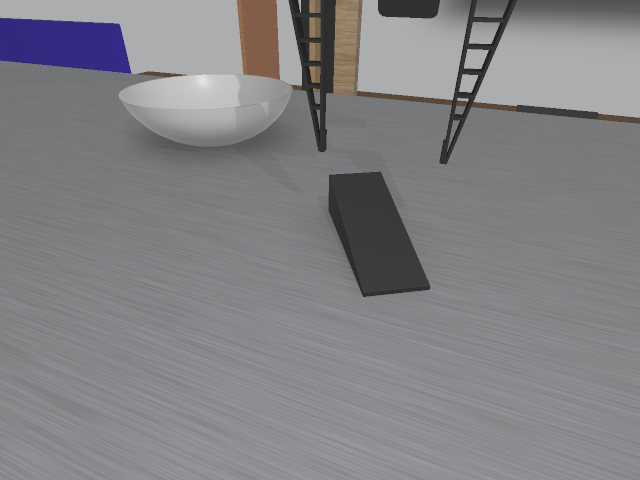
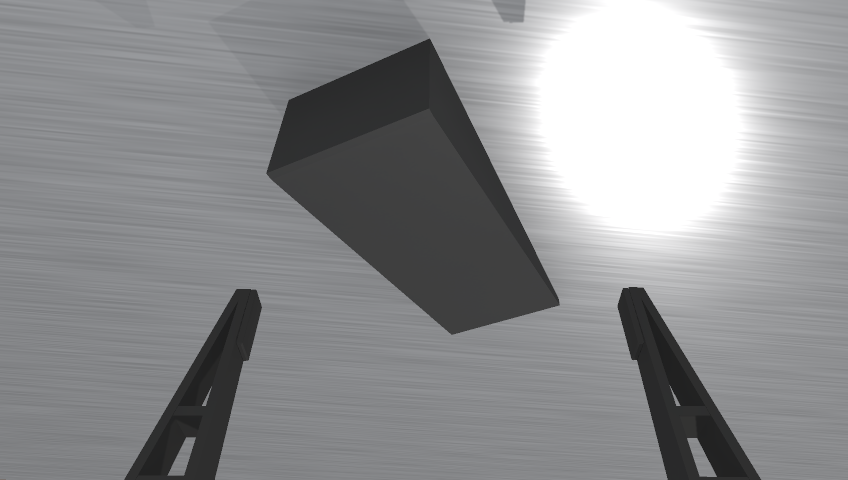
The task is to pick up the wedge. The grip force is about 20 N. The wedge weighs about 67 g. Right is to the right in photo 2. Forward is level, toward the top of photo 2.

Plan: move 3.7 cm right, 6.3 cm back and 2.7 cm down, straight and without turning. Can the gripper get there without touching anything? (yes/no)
yes
